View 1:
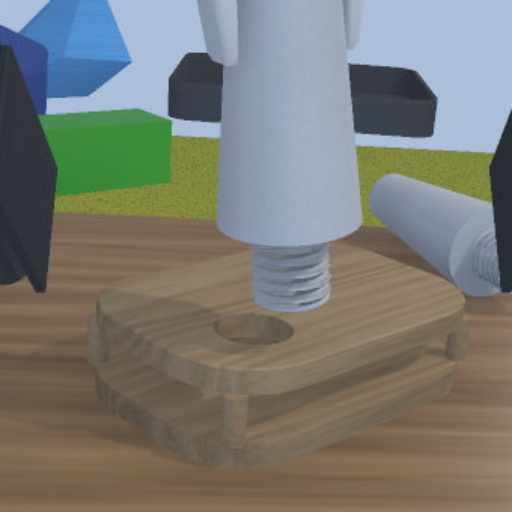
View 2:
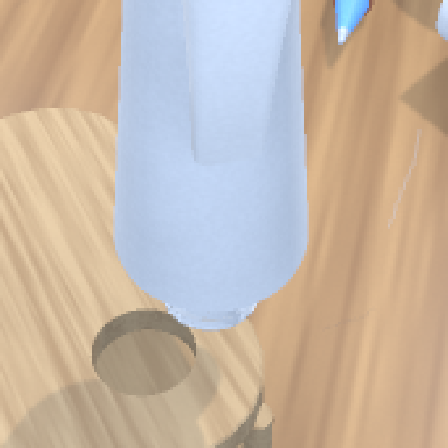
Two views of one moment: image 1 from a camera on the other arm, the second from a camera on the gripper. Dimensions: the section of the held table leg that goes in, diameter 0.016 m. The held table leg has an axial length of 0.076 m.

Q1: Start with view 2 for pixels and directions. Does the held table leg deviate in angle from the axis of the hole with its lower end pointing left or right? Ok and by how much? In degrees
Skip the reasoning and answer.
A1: left, 0.6°
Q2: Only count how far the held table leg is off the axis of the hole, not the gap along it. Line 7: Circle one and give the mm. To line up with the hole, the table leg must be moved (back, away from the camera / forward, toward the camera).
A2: Forward, toward the camera, 3 mm
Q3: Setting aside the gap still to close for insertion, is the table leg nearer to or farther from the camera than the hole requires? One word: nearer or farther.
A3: farther
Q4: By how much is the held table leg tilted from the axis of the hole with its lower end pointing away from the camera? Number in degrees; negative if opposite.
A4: 6.5
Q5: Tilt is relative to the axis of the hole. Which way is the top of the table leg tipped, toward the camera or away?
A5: toward
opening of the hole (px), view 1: [253, 328]
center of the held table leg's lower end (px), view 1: [291, 297]
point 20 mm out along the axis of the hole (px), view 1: [260, 237]
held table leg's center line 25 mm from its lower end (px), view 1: [288, 175]
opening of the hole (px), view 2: [143, 351]
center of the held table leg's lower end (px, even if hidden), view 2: [210, 289]
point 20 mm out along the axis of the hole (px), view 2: [135, 272]
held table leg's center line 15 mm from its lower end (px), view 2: [210, 233]
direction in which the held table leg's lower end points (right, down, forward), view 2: [0.00, 0.52, 0.85]
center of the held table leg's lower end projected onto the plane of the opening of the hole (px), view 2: [212, 332]
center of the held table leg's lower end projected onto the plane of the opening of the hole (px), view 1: [286, 348]
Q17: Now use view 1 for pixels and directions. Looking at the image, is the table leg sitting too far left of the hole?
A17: No
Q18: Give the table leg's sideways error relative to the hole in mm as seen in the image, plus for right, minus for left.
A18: +7 mm
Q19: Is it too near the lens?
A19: Yes
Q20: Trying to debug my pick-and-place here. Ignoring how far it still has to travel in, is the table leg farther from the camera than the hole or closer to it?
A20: Closer
